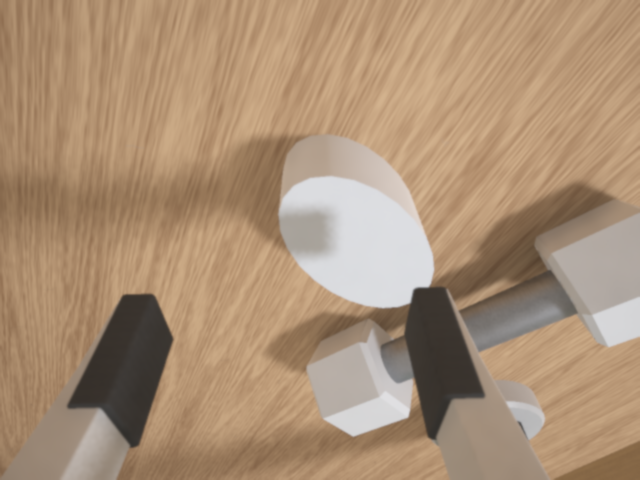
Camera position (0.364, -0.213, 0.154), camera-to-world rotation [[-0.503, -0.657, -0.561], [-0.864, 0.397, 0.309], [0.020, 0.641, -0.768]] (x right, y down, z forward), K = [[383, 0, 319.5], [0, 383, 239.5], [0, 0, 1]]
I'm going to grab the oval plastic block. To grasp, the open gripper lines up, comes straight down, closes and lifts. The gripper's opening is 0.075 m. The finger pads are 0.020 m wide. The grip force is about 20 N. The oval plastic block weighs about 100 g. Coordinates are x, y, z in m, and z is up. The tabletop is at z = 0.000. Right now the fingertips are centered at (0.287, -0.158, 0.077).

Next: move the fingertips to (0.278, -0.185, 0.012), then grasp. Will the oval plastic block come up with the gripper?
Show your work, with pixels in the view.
Open fingertips: (271, 188) and (444, 184)
Their height above the table: 0.012 m
Way in: clear.
The fingers overlap it by 0.023 m from their tips.
Width at the pads: 0.057 m
Once gripped, the pads press on it about 15° from head-on.
Weight: about 100 g
Center of mass: (356, 226), 0.019 m horizontally from the middle of where it's gripped
The pads can hold that.
Answer: Yes
